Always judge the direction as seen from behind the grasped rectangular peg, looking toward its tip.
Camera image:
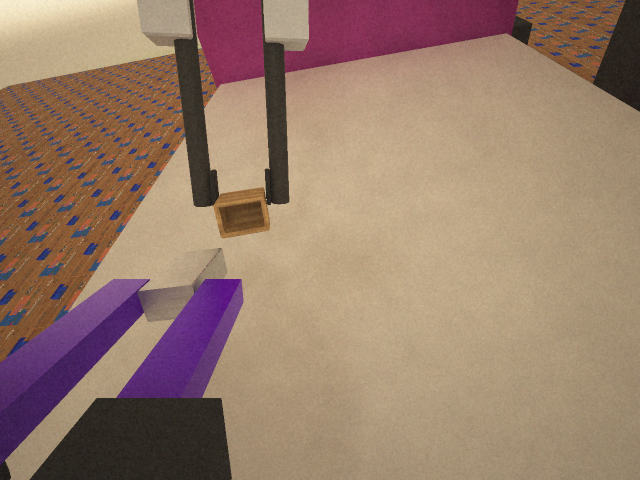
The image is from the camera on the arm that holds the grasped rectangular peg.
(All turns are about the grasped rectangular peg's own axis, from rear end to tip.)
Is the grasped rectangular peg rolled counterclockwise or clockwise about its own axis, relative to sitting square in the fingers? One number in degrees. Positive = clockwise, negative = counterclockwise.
-7.1
